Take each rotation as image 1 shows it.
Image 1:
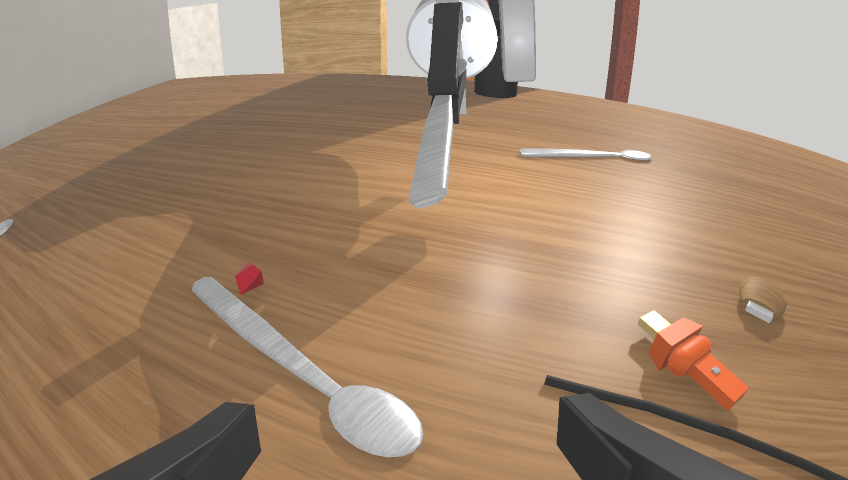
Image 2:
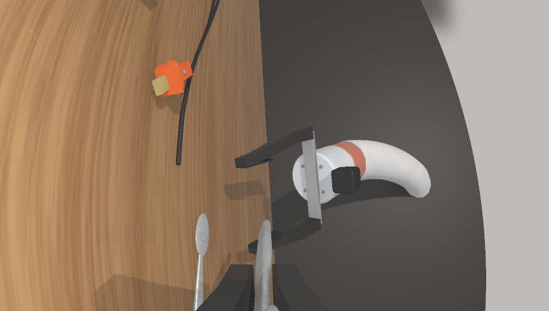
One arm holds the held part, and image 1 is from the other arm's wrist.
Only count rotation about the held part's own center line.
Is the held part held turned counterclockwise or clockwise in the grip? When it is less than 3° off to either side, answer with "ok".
counterclockwise

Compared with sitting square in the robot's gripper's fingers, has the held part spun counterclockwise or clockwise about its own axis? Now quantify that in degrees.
20° counterclockwise
